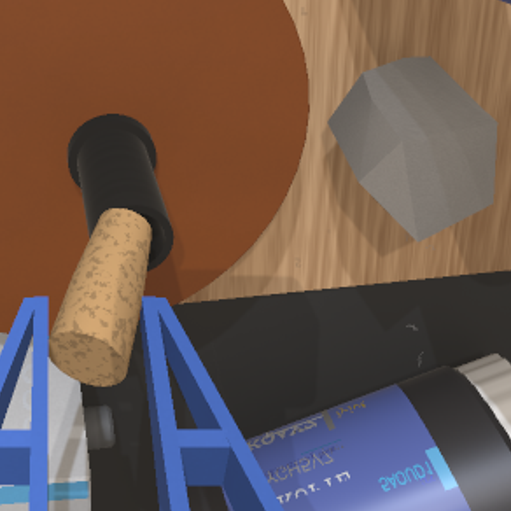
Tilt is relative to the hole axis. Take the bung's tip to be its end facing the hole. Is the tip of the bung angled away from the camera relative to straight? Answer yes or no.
no
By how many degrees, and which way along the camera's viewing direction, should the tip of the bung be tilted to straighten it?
8° away from the camera
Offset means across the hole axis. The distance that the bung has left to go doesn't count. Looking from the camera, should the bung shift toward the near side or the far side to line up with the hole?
Far side
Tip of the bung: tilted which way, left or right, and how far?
24° to the right
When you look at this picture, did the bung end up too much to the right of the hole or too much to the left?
left
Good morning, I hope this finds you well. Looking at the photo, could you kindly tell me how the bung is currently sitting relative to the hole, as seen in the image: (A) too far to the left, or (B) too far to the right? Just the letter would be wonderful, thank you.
A
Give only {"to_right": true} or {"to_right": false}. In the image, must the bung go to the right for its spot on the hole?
{"to_right": true}
